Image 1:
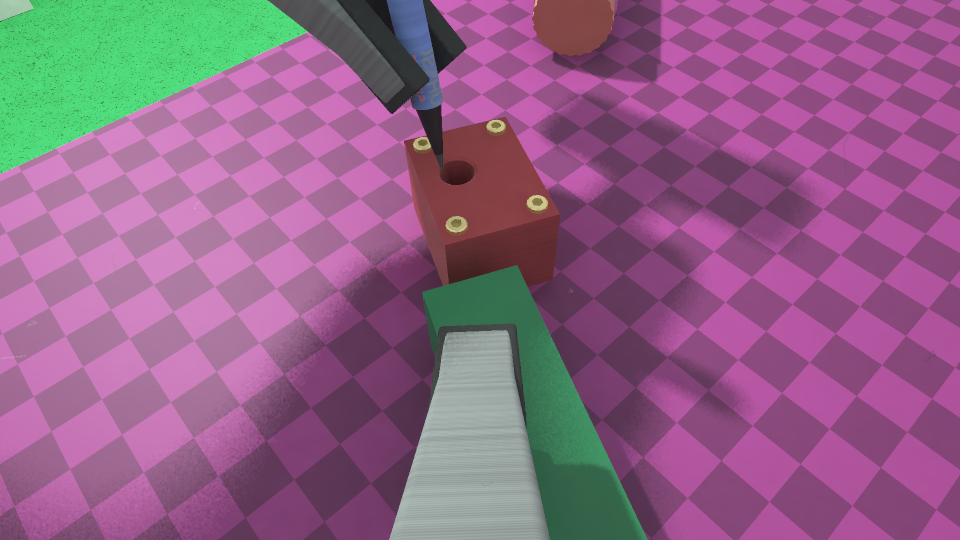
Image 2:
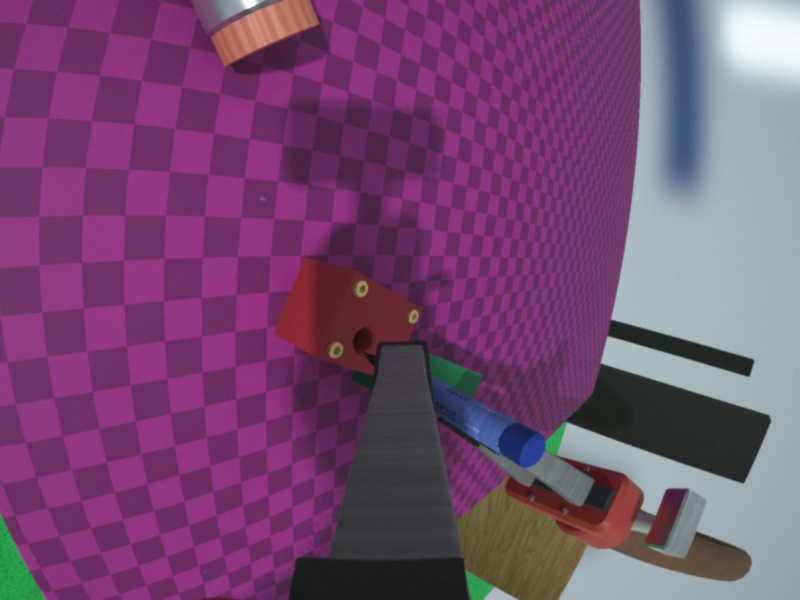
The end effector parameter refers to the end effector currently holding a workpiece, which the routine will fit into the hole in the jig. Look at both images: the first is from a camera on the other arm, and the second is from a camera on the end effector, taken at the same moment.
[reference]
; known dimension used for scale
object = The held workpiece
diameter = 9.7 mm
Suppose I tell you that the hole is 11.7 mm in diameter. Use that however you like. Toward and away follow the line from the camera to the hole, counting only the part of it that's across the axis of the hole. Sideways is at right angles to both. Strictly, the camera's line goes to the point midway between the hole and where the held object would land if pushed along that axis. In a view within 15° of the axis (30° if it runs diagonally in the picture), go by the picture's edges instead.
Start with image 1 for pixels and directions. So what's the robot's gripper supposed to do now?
Swing the workpiece's back end 7° to the right and 16° toward the viewer, pivoting on its leading end. Move the workpiece 5 mm to the right and 1 mm away from the viewer. Then slide it straight in.

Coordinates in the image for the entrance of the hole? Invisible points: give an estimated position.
(456, 170)

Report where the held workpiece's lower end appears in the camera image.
(442, 168)

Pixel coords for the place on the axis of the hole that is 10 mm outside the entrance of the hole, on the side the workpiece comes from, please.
(455, 147)

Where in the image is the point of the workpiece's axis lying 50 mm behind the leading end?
(406, 9)

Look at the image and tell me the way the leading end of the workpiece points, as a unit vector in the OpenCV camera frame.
[0.16, 0.79, 0.59]

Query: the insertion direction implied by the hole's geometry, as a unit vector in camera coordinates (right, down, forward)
[0.02, 0.61, 0.79]

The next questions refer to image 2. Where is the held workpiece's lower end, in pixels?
(363, 353)

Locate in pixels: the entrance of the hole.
(364, 341)

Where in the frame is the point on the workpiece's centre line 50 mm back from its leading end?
(434, 395)

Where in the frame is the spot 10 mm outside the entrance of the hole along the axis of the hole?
(381, 348)

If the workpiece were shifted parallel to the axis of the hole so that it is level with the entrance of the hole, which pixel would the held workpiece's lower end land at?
(360, 351)

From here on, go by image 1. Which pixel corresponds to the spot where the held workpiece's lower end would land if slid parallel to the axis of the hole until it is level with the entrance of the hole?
(442, 174)

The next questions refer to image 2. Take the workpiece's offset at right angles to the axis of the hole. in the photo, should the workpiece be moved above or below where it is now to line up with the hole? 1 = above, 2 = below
1

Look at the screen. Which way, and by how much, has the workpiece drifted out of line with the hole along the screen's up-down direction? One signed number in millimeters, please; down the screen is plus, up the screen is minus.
+5 mm
